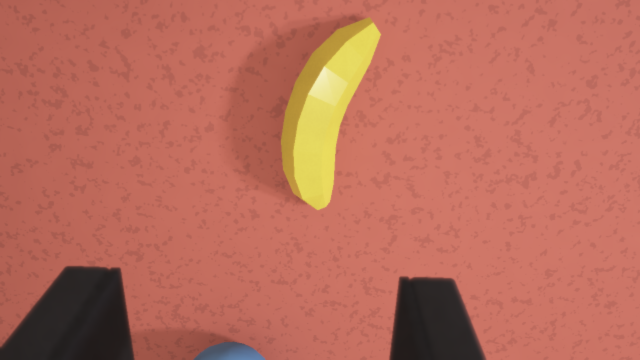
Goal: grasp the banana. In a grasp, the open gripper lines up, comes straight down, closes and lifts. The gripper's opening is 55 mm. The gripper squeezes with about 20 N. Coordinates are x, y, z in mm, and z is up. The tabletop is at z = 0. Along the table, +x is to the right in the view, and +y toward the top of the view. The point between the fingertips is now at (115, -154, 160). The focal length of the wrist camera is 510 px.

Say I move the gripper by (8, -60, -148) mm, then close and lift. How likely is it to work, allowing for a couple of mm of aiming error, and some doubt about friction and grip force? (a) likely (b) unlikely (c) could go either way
b
